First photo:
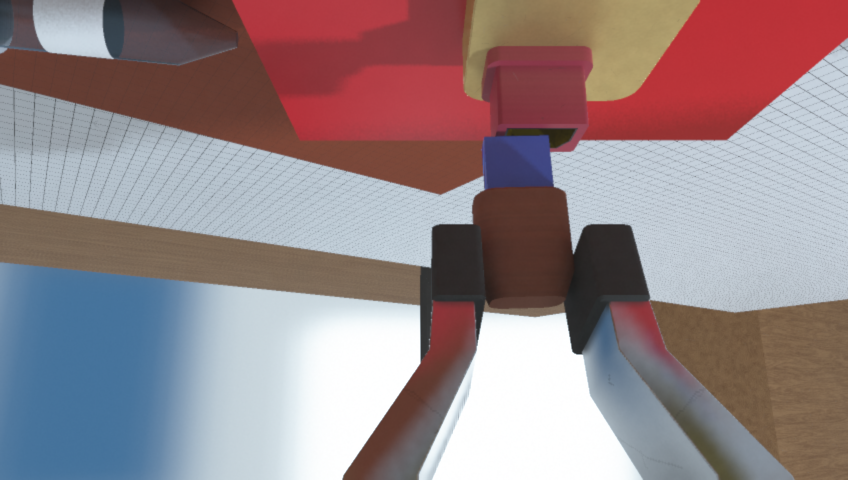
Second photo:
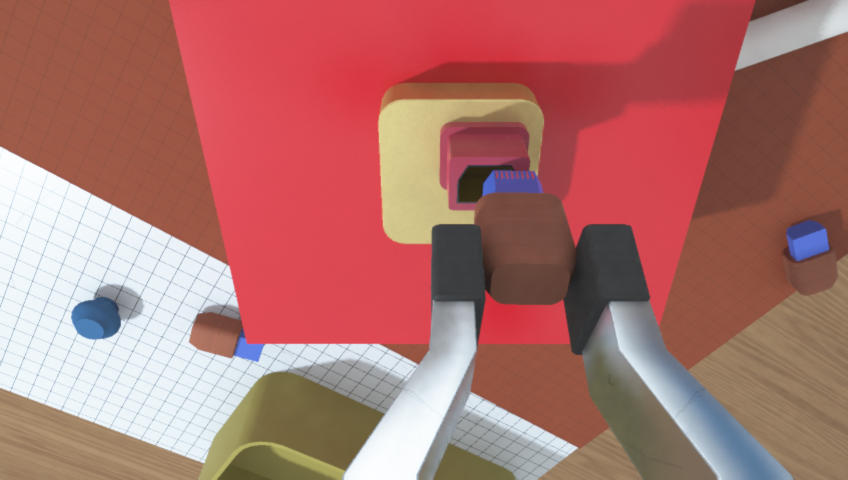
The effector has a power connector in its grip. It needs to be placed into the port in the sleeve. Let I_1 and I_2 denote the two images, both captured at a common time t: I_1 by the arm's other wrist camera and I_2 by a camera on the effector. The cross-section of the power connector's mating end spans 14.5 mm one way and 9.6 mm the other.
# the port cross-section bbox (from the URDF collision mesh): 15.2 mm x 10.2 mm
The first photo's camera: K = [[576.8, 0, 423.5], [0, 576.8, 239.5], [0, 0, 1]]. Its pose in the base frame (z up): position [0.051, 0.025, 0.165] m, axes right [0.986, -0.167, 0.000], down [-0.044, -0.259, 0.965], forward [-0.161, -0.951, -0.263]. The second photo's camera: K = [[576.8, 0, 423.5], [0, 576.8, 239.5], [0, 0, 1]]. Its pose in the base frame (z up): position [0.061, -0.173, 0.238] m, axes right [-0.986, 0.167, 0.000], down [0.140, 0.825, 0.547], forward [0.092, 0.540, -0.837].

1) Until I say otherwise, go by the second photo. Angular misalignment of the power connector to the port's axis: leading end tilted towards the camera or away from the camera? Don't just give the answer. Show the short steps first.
If it were straight, the power connector would be seen about 29° from end-on
It's seen about 33° from end-on
Its tail end leans 33 - 29 = 4° away from the camera, so its leading end points towards the camera
So: towards
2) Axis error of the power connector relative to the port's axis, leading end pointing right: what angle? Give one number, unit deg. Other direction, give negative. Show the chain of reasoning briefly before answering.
Leading end at (511, 186)
30 mm back along its center line: (525, 261)
If it were straight, that would be at (530, 253)
The difference has a component of 6.3 px left
At about 4.8 px/mm, that's 6.3 / 4.8 = 1.3 mm
Its tail end leans asin(1.3 / 30) = 2° that way, so its leading end points right
So: 2
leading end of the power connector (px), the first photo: (513, 145)
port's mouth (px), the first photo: (537, 138)
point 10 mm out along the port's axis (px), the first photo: (540, 178)
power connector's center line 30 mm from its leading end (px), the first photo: (523, 268)
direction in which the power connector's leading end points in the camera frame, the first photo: [-0.03, -0.94, 0.33]
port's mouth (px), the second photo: (488, 184)
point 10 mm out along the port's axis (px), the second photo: (492, 203)
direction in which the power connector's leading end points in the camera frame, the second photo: [0.03, -0.60, 0.80]
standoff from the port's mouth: 1.6 mm
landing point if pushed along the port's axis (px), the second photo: (511, 183)
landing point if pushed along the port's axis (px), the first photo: (512, 139)
